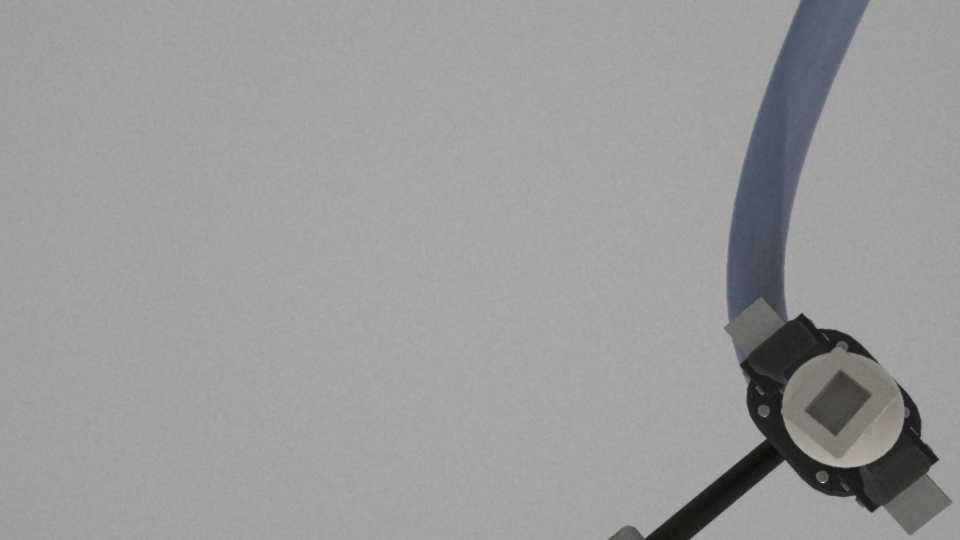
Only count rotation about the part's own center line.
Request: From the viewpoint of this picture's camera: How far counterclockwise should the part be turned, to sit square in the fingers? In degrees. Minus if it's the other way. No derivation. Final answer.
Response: -10

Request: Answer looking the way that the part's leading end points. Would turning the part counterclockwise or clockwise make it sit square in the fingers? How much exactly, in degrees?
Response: 10 degrees counterclockwise

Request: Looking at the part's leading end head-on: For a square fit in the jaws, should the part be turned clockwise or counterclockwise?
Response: clockwise

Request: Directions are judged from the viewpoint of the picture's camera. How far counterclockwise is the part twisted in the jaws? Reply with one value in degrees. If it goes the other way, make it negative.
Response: 10
